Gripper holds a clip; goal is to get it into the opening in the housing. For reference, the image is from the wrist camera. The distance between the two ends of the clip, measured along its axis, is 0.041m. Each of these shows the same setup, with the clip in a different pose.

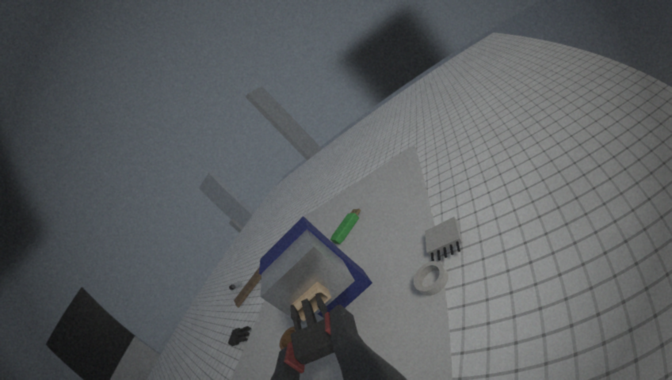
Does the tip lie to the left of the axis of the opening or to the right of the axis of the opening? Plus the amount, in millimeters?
3 mm left
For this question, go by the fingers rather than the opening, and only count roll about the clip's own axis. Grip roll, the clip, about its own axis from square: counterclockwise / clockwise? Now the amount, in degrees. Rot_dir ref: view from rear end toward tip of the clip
20.5° clockwise
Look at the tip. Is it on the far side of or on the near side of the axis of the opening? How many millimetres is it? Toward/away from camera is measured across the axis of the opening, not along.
4 mm to the near side

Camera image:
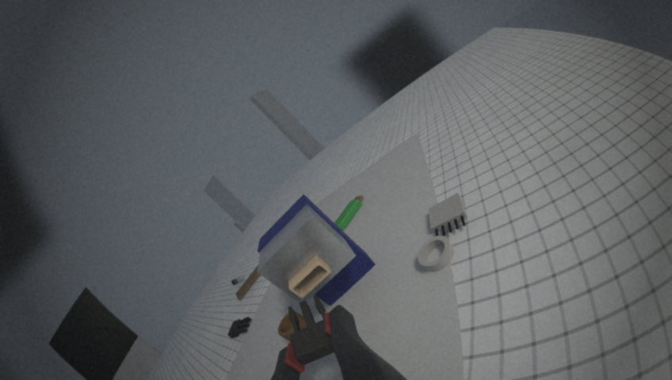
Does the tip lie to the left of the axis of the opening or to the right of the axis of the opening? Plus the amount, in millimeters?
6 mm left
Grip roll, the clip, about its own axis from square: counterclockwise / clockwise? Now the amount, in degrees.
23.4° clockwise
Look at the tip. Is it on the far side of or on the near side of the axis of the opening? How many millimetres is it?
16 mm to the far side

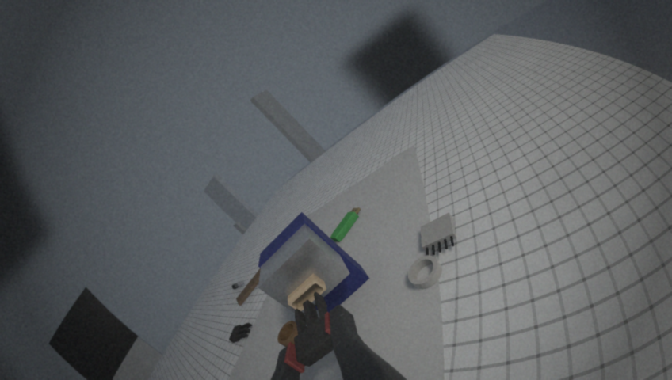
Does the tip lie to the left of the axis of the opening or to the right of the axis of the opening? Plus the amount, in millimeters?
0 mm
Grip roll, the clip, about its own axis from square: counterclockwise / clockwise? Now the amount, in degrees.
0.0°
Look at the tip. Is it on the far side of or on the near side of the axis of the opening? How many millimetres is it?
0 mm

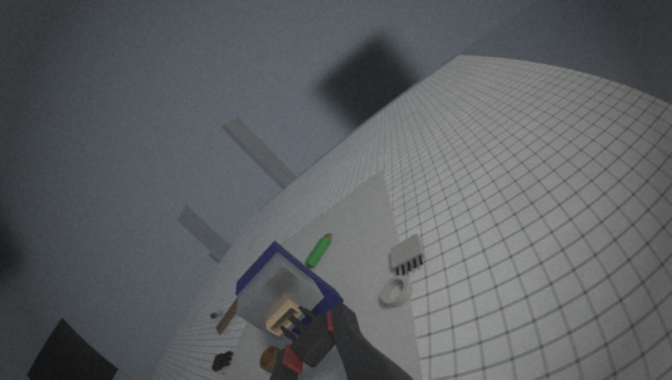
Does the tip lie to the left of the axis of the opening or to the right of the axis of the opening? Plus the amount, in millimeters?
6 mm right
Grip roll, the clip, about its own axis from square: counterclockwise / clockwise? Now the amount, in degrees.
7.1° clockwise
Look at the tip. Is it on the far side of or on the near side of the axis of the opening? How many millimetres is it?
6 mm to the near side

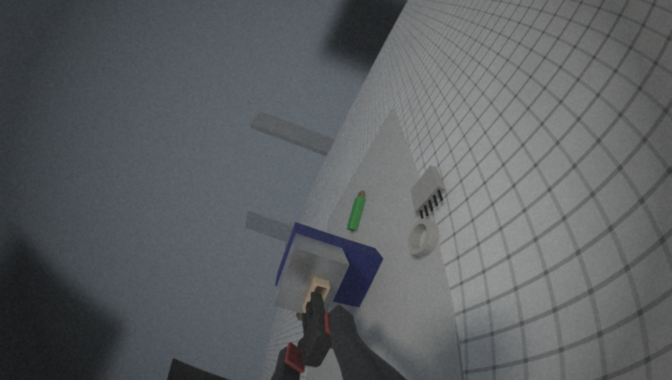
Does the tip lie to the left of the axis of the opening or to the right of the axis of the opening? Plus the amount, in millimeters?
3 mm left
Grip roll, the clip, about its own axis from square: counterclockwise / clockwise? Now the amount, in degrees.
25.0° counterclockwise
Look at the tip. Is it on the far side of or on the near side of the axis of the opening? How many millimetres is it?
5 mm to the near side

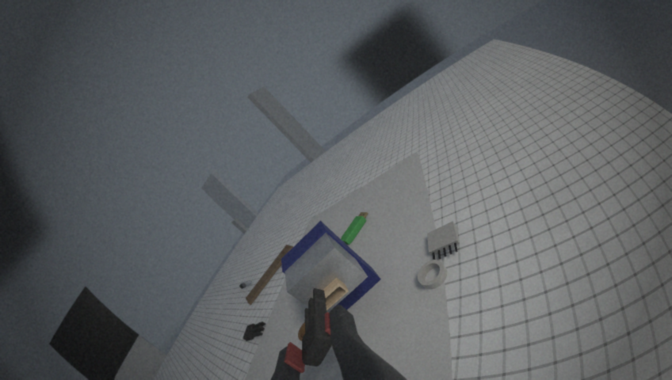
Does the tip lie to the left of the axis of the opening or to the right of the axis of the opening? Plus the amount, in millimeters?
11 mm left
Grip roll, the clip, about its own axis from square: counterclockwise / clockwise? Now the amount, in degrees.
26.8° counterclockwise
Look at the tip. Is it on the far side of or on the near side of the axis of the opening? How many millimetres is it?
19 mm to the near side

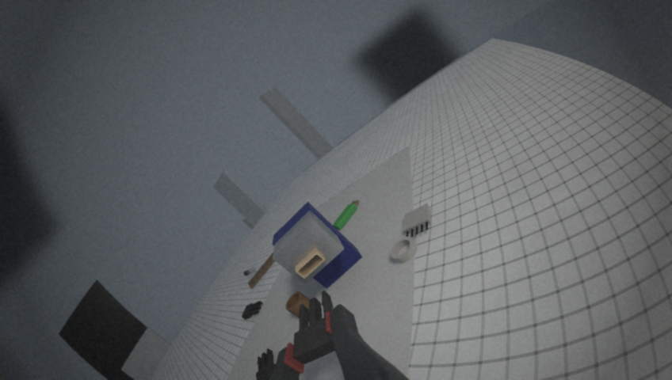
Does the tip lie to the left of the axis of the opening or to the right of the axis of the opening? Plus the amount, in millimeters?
1 mm left
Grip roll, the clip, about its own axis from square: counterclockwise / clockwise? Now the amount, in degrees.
7.4° clockwise
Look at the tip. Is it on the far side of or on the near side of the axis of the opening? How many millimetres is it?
6 mm to the near side
